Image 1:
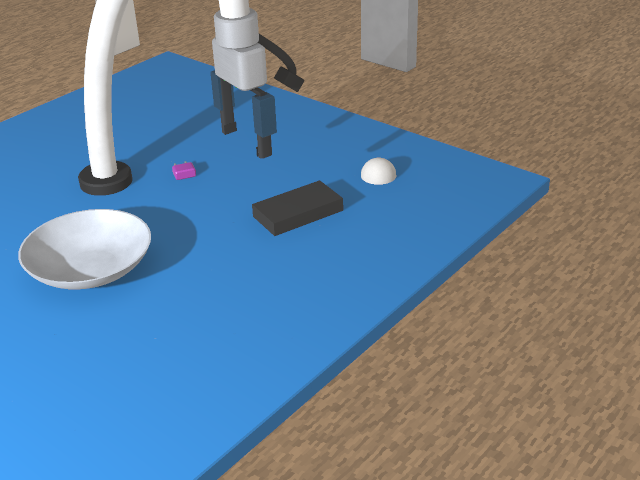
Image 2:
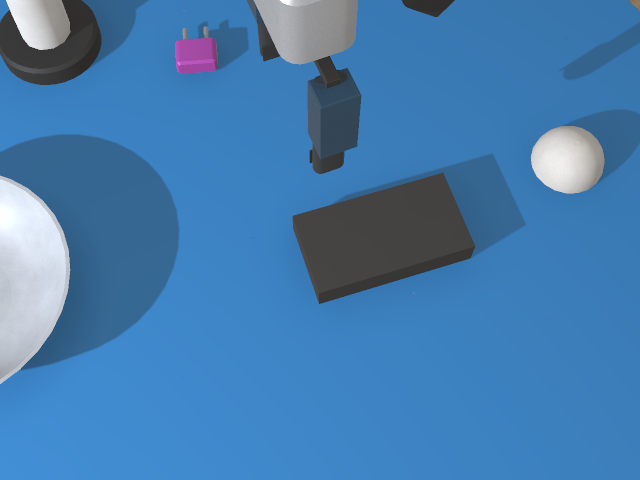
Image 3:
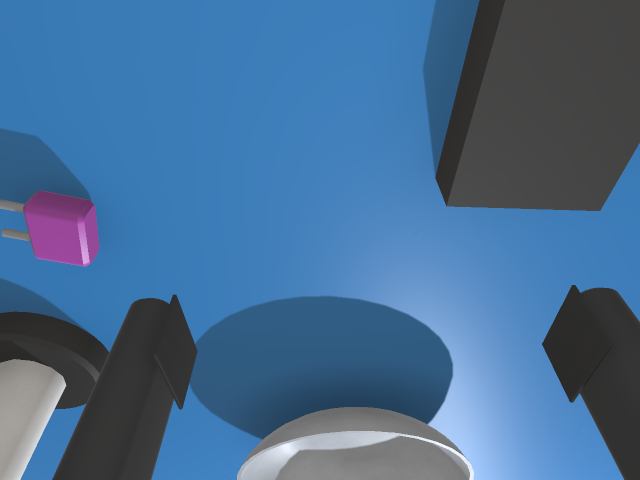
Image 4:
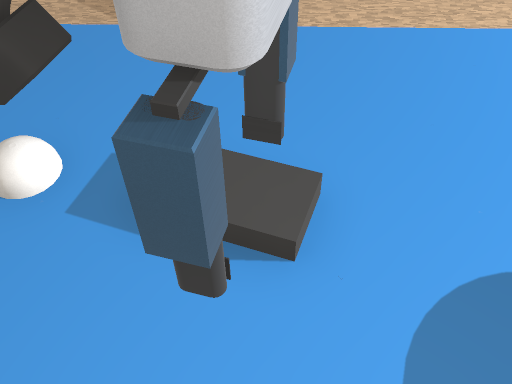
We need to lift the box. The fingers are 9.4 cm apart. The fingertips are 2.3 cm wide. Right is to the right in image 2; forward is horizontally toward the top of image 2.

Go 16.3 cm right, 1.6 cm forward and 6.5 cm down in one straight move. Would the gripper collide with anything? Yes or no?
No
